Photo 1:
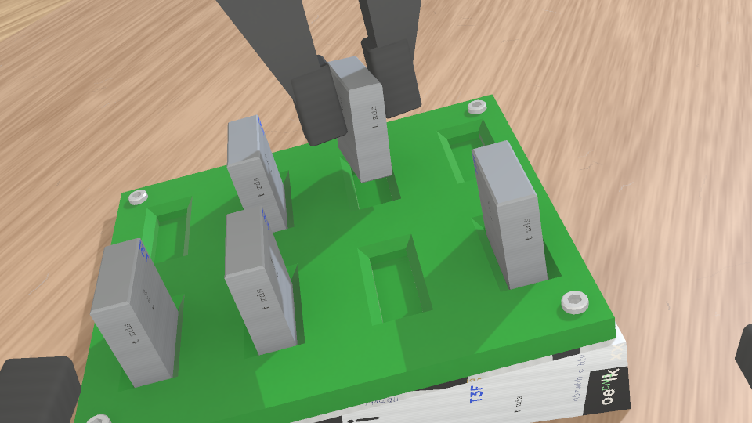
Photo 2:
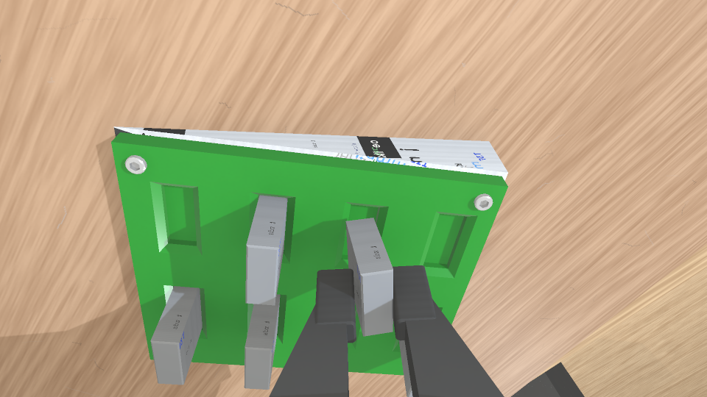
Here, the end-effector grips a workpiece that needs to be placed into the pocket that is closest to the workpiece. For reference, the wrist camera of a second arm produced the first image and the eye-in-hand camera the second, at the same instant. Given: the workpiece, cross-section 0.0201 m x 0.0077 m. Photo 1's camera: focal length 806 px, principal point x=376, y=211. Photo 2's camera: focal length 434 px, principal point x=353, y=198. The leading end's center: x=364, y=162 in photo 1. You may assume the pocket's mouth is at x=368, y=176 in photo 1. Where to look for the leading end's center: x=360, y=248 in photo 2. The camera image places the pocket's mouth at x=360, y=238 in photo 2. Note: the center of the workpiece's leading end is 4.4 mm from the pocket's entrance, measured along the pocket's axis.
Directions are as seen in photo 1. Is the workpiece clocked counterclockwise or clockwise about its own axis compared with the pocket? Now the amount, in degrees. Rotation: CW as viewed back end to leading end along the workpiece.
10.4° counterclockwise

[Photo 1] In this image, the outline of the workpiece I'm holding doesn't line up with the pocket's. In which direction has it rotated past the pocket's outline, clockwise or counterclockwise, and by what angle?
Counterclockwise, 10.4°.

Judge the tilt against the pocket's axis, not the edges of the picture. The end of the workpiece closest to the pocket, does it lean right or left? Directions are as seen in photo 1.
It leans left.

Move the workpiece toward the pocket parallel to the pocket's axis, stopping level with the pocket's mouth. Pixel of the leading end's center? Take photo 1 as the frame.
x=368, y=176

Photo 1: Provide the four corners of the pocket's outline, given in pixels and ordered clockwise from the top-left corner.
x=347, y=158, x=379, y=150, x=391, y=196, x=357, y=205

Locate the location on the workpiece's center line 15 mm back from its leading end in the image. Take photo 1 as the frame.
x=357, y=105

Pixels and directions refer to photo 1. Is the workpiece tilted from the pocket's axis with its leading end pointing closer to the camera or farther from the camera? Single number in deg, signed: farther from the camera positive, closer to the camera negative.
-5.2

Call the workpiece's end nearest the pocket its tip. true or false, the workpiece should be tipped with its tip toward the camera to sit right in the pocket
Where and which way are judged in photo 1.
false

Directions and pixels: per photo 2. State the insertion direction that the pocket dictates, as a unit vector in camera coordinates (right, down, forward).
[-0.03, -0.56, 0.83]

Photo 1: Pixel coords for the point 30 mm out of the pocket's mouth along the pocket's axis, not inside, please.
x=339, y=69

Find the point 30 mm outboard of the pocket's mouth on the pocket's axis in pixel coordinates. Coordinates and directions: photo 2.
x=365, y=319

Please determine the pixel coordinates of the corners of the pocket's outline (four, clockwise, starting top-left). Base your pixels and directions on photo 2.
x=351, y=208, x=380, y=211, x=368, y=265, x=341, y=263

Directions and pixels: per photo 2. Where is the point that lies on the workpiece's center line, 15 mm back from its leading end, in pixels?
x=371, y=282

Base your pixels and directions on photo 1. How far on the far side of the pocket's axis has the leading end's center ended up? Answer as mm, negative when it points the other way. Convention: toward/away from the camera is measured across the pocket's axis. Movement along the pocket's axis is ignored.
0.0

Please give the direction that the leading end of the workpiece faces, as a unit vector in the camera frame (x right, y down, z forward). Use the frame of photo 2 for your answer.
[-0.16, -0.49, 0.86]

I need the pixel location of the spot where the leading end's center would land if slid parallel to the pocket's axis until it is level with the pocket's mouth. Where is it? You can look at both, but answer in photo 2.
x=360, y=238
